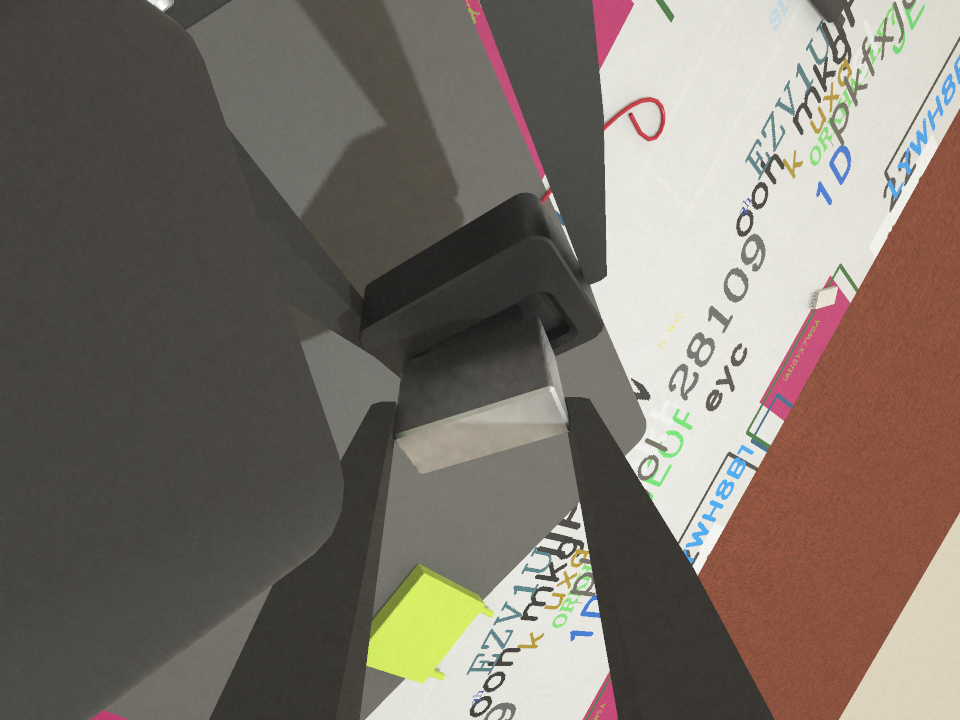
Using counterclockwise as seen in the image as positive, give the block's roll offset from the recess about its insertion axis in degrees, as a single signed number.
-10.5
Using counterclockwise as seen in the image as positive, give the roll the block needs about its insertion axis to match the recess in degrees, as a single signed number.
10.5
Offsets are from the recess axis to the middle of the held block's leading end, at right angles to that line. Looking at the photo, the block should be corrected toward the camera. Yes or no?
Yes
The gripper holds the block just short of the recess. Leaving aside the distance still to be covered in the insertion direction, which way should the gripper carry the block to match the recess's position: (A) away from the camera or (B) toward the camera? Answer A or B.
B
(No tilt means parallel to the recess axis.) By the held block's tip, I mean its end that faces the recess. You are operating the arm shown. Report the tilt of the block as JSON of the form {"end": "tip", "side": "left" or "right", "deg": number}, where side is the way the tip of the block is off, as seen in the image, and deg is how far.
{"end": "tip", "side": "right", "deg": 2.0}
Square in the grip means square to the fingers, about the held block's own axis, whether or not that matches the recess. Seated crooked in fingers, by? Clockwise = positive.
-21.1°
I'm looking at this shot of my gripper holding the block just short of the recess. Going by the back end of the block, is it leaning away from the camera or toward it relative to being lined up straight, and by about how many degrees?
Toward the camera, 8.3°
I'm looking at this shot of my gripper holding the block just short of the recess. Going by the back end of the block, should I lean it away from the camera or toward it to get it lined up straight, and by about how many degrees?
Away from the camera, 8.3°
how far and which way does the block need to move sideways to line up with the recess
4 mm right
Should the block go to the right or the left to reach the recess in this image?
The right
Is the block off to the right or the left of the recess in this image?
The left
